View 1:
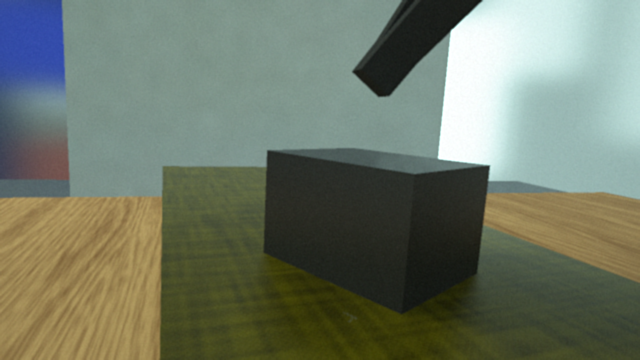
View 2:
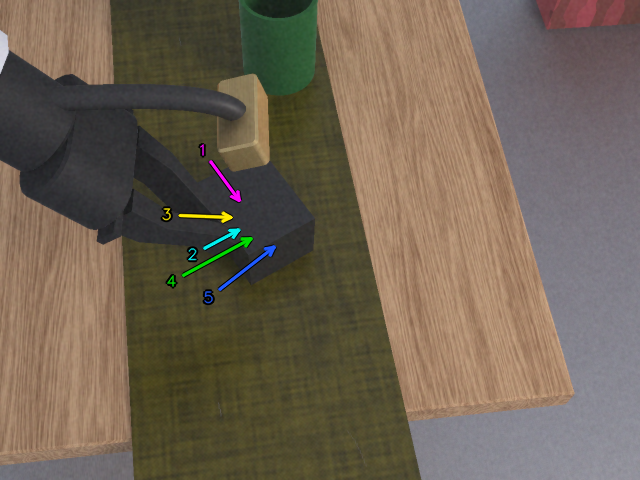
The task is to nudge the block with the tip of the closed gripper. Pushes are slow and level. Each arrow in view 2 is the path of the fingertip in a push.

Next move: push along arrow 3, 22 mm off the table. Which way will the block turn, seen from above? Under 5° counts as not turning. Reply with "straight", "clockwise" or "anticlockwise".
clockwise
